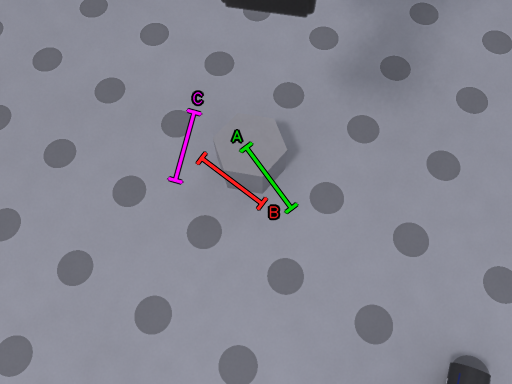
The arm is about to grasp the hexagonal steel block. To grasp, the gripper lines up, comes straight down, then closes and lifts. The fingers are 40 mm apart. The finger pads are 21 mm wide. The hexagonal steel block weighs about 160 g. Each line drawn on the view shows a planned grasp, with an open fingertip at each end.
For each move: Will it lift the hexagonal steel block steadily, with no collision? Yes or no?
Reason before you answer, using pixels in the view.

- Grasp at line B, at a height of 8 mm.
Open fingertips: (201, 158) and (262, 203)
Way in: clear.
The fingers overlap it by 14 mm from their tips.
Width at the pads: 31 mm
Once gripped, the pads press on it head-on.
Weight: about 160 g
Center of mass: (250, 154), 12 mm horizontally from the middle of where it's gripped
The pads can hold that.
Answer: Yes
